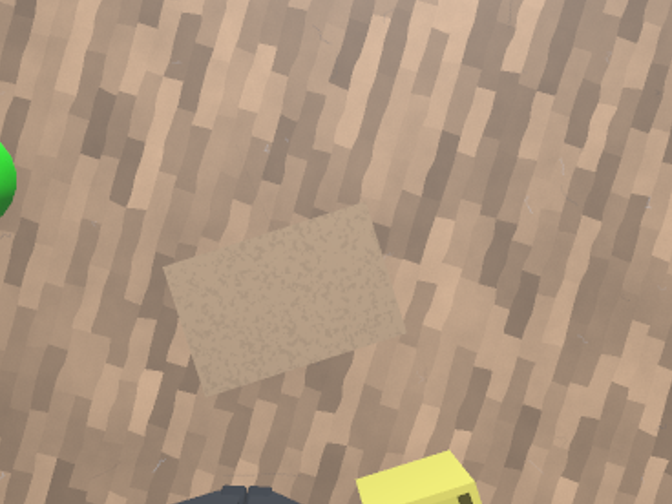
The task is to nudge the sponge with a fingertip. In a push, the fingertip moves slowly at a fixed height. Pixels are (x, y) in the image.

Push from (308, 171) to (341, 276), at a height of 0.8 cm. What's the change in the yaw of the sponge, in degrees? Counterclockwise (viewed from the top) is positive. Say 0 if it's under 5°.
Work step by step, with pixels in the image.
In the image, it goes mostly down.
The center of mass is at (285, 297).
The push's line passes right of the center of mass.
Pushing down, right of the center of mass, turns it clockwise.
Answer: -32
